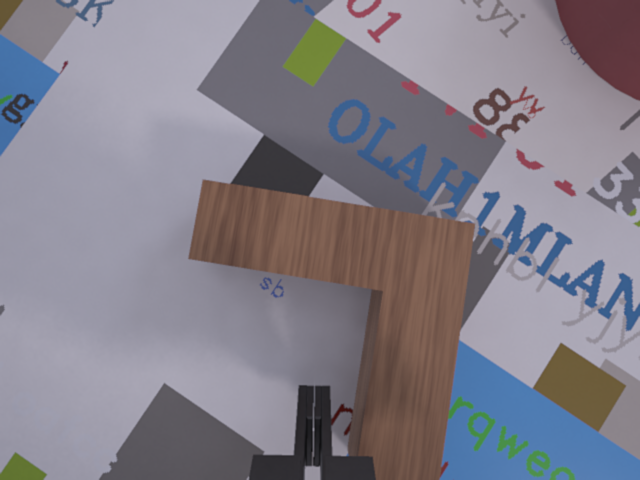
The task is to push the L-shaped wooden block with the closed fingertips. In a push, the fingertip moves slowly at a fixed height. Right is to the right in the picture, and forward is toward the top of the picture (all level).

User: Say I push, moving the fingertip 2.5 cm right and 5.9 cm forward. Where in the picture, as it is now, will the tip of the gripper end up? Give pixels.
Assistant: [382, 242]

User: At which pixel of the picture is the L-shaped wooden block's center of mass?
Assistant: [359, 298]

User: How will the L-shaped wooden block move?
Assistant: It slides along with almost no turn.

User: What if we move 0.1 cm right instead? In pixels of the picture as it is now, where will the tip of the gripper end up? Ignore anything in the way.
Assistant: [316, 408]

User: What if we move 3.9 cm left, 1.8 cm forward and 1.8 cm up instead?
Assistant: [186, 369]

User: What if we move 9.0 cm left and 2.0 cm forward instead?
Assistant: [59, 351]

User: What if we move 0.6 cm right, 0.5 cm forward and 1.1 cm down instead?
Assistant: [330, 384]

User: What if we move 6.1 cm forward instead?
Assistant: [314, 235]
